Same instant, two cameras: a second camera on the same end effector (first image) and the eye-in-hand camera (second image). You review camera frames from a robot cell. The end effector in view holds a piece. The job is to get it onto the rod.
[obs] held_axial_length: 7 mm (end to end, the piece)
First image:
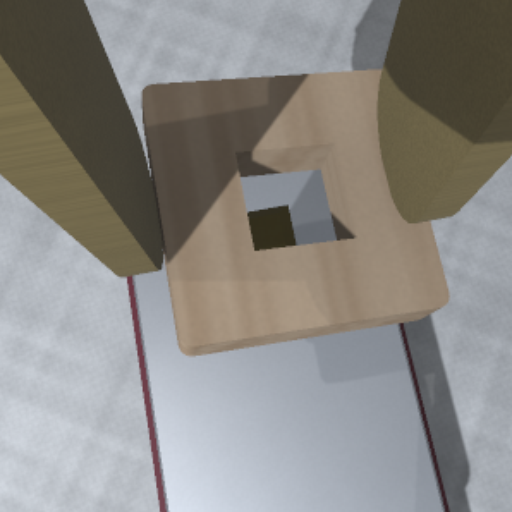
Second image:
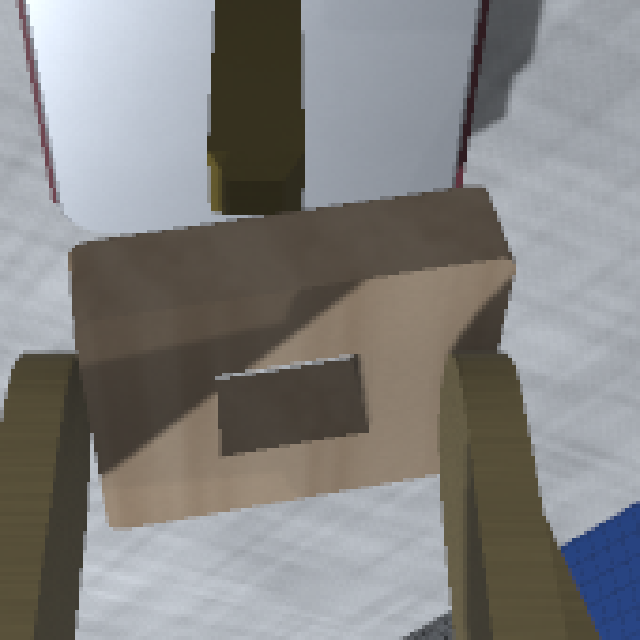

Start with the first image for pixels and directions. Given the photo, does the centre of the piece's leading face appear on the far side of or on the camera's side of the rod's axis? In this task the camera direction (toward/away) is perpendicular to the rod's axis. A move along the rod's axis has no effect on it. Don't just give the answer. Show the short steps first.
The first image: leading end at (284, 217), rod at (266, 231)
The second image: leading end at (281, 329), rod at (256, 197)
Let g be the gap along the axis, d the offset away from the first image's camera, and s the offset to the right in the first image
s ≈ 2.8 mm
In the first image it looks 1.8 mm out along the axis: 0.34 g + 0.94 d - 0.04 s = 1.8
In the second image it looks 11.4 mm out along the axis: 0.79 g - 0.61 d + 0.11 s = 11.4
Solving: g = 12.2 mm, d = -2.4 mm
=> Camera's side
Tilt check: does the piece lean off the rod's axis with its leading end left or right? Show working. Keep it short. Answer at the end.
Leading end at (284, 217)
10 mm back along its center line: (300, 186)
If it were straight, that would be at (286, 187)
The difference has a component of 14.2 px right
At about 8.15 px/mm, that's 14.2 / 8.15 = 1.7 mm
Its rear end leans asin(1.7 / 10) = 10° that way, so its leading end points left
=> Left
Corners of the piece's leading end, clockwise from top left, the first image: (141, 116), (372, 98), (428, 318), (180, 359)
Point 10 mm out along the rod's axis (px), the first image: (265, 206)
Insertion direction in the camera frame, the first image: [0.00, 0.23, 0.97]
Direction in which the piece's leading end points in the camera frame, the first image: [-0.17, 0.25, 0.95]
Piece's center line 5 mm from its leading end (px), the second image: (291, 379)
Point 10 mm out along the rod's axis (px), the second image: (255, 288)
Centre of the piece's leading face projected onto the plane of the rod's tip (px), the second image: (280, 217)
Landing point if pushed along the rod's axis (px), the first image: (283, 246)
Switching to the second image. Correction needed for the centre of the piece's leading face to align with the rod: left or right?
Left
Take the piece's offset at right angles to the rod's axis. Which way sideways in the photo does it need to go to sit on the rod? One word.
left
